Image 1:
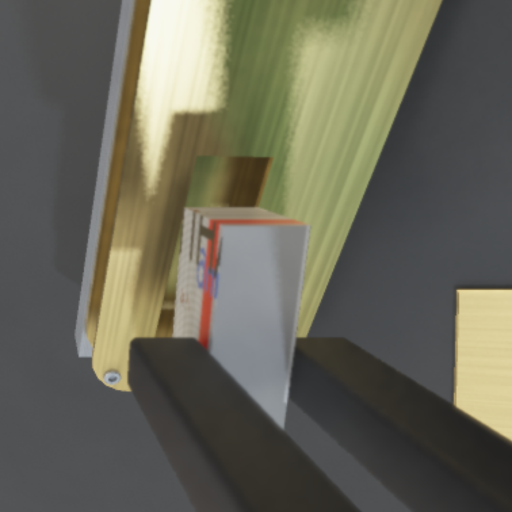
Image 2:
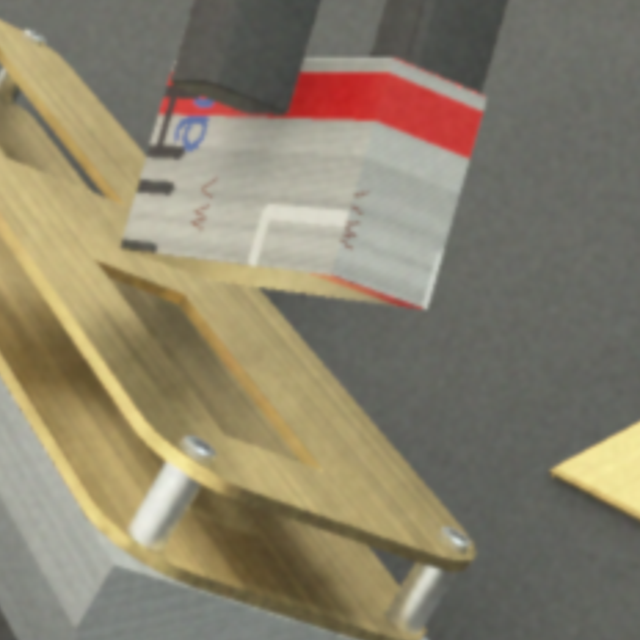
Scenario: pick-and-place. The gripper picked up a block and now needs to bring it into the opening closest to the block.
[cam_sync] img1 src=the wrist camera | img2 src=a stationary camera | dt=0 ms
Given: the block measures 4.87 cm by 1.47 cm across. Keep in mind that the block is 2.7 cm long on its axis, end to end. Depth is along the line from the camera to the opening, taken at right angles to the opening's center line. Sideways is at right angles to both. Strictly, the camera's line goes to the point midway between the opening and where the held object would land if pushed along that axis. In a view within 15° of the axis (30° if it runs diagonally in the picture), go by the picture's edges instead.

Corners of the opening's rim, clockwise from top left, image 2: x=94, y=259, x=184, y=294, x=324, y=471, x=224, y=435
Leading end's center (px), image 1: x=208, y=325
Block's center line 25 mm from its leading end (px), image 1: x=247, y=361
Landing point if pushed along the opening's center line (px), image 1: x=192, y=283
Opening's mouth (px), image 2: x=203, y=359
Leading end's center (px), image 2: x=264, y=277
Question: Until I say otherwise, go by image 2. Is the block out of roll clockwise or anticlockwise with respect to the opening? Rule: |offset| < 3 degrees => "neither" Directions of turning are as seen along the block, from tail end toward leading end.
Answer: neither
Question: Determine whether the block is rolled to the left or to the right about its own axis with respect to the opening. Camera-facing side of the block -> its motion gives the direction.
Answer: Right
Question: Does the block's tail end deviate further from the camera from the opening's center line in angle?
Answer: Yes
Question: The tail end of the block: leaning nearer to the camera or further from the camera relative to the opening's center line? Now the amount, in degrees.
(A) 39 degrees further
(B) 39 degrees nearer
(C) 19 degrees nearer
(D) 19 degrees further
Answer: D
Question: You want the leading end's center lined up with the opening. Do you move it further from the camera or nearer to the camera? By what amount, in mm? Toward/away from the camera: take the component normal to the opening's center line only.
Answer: Further, 6.1 mm
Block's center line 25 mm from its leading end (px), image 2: x=319, y=89
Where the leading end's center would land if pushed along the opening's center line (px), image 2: x=206, y=376
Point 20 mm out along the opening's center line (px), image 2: x=278, y=229
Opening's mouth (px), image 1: x=207, y=261
